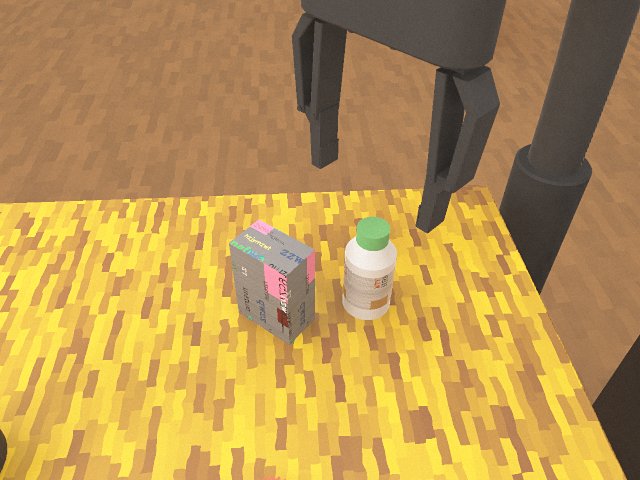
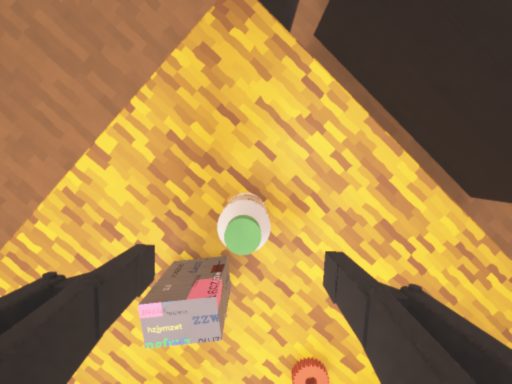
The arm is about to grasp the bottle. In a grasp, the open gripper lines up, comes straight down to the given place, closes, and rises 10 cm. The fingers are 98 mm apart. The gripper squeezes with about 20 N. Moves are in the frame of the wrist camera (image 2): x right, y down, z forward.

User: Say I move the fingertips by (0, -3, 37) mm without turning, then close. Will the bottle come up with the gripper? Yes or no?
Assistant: No

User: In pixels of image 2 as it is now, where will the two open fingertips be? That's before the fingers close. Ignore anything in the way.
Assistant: (175, 244) and (310, 249)

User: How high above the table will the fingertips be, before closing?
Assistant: 100 mm
